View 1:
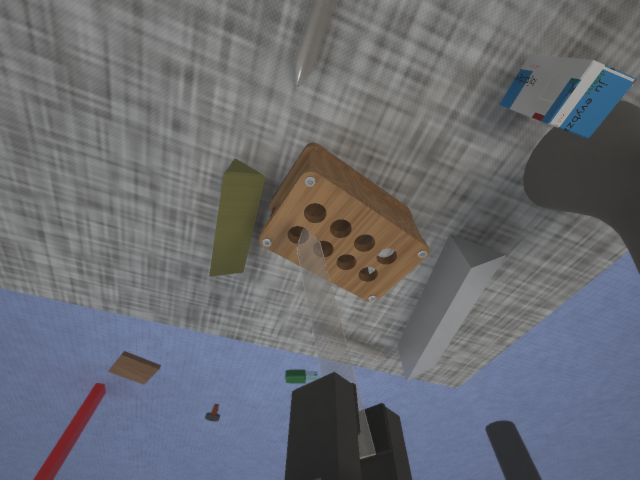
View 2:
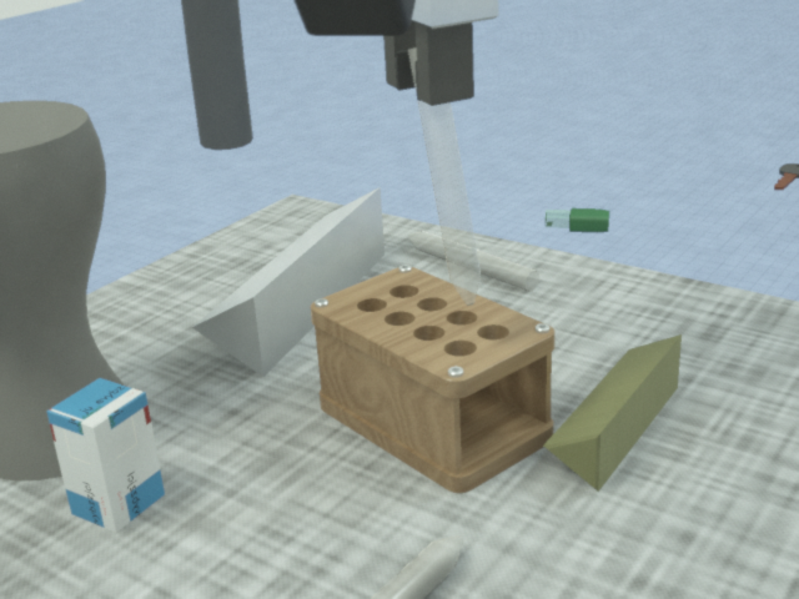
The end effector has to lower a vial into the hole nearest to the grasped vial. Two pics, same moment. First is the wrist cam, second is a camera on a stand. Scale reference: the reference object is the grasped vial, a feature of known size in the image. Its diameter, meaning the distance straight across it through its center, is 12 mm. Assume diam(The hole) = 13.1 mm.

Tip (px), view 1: (305, 230)
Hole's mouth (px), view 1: (315, 213)
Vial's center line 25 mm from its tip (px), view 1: (313, 268)
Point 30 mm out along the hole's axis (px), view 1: (314, 243)
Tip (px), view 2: (470, 304)
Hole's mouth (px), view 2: (460, 348)
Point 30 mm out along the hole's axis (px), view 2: (458, 279)
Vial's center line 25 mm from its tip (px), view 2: (458, 241)
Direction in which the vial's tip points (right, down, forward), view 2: [0.18, 0.97, 0.17]
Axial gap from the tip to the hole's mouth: 20.5 mm
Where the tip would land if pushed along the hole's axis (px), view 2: (471, 351)
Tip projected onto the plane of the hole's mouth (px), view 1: (306, 211)

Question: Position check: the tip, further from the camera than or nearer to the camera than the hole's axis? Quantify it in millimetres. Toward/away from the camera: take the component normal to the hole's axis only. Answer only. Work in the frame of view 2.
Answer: 2.5 mm nearer

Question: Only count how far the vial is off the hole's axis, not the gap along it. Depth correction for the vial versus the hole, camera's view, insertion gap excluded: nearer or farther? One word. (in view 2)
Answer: farther

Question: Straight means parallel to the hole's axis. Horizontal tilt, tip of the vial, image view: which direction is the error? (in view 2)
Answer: Right

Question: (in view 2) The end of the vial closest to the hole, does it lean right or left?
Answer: It leans right.

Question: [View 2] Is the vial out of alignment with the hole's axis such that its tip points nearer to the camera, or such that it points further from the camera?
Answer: Nearer

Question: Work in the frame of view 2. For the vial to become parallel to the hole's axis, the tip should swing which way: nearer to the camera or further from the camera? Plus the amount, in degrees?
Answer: 16 degrees further

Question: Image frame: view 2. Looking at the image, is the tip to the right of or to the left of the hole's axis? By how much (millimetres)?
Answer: 4.4 mm right

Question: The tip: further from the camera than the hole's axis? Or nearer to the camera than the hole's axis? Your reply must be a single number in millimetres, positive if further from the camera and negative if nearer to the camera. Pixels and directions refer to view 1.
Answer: -1.2

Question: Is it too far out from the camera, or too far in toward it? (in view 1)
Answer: Too far in toward the camera, 1.2 mm.

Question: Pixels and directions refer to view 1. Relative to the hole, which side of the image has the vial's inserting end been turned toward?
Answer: Left

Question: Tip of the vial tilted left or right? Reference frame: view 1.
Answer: Left
